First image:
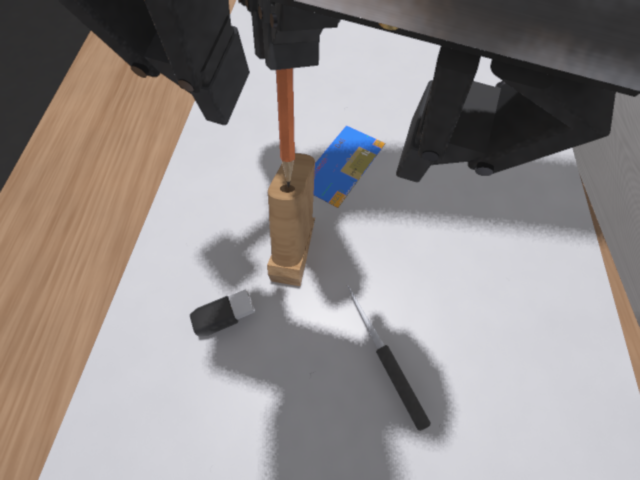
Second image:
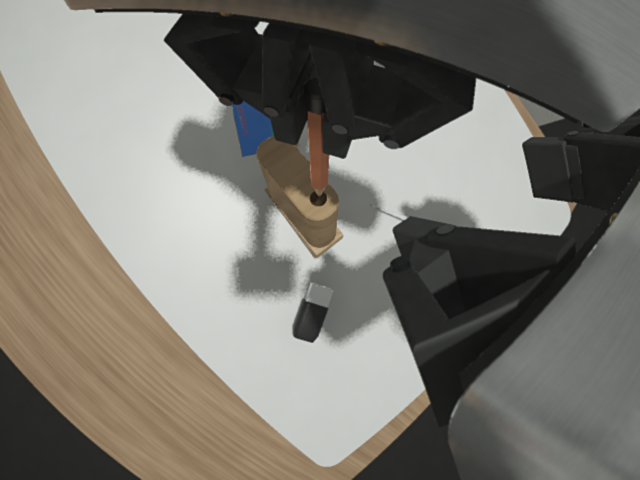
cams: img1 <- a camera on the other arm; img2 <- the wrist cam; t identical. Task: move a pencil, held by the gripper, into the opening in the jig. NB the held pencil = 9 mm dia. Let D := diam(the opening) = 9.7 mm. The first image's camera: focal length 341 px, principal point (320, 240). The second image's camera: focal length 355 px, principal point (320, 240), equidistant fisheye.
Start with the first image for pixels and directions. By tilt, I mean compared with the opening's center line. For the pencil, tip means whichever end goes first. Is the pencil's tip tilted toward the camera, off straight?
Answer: No.

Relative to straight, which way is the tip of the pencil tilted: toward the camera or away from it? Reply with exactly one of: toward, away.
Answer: away

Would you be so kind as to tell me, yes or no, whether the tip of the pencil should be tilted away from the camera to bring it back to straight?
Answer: No
